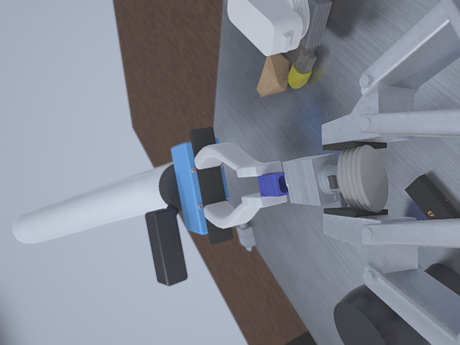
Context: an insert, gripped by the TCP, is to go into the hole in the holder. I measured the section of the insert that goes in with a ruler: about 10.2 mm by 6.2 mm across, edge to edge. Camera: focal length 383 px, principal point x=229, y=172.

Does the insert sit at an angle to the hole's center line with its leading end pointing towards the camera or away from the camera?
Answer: Away
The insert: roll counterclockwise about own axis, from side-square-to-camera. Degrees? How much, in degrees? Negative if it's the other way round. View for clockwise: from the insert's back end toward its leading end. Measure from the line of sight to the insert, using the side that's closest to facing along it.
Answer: 12
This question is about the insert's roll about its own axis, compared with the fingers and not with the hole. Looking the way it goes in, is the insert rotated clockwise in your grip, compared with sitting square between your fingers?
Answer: No
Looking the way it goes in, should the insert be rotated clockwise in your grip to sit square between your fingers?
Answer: Yes
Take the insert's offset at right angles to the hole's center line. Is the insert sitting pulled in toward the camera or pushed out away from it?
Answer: Pulled in toward the camera, 12.7 mm.
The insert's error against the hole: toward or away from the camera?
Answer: Toward
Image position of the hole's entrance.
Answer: x=283, y=184
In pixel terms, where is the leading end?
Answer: x=290, y=179
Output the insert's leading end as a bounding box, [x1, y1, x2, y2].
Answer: [284, 170, 295, 188]
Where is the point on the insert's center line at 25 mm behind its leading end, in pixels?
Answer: x=315, y=179
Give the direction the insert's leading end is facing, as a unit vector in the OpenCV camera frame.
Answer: [-0.33, 0.03, 0.94]
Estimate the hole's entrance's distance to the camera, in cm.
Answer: 23.7 cm
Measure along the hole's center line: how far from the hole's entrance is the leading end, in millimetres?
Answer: 27.1 mm
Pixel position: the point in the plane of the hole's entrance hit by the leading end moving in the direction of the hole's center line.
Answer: x=265, y=180
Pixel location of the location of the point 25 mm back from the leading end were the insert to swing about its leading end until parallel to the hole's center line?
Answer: x=318, y=178
